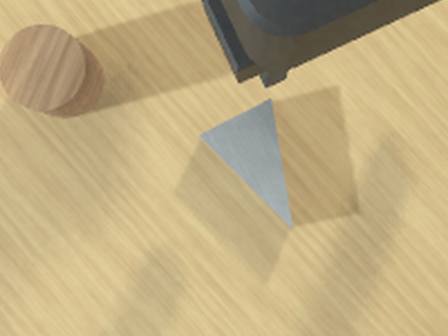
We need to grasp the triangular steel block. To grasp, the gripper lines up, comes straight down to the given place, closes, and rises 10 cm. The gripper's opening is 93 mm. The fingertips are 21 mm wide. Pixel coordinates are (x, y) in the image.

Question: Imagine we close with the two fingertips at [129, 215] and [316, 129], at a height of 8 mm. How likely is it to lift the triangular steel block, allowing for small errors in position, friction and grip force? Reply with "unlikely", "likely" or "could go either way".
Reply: likely
